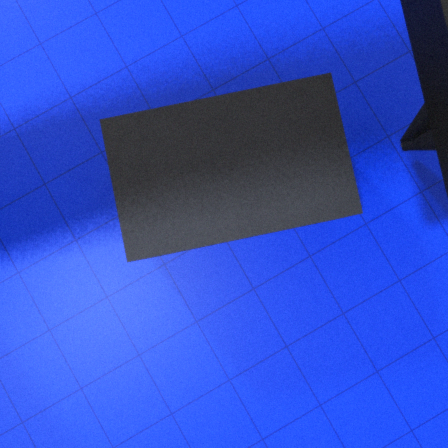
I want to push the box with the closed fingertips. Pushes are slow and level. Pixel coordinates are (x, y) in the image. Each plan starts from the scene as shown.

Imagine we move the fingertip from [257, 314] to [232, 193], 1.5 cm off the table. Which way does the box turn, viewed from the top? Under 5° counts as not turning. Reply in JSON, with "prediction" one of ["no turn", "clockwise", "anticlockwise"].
{"prediction": "no turn"}

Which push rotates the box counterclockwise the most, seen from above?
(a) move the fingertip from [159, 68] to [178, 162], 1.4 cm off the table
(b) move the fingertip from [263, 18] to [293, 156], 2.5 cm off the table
(a)

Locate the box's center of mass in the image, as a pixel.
[229, 176]

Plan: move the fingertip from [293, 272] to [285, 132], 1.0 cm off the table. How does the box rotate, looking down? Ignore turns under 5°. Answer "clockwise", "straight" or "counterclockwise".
counterclockwise

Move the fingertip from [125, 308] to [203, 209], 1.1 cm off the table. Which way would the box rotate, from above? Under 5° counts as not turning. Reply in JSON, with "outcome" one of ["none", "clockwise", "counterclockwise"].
{"outcome": "clockwise"}

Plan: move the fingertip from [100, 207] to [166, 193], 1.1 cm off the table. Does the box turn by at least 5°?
No.

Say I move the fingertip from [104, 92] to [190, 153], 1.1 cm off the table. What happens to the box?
It slides, and turns counterclockwise by about 15° (seen from above).

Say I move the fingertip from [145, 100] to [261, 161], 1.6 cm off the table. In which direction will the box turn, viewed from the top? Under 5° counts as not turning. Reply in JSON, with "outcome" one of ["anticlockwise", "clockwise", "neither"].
{"outcome": "clockwise"}

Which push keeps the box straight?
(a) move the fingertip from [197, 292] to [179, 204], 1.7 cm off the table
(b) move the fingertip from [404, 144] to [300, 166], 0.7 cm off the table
(b)

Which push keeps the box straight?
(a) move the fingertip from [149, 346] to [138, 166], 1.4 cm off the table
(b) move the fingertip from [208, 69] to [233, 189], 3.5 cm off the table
(b)
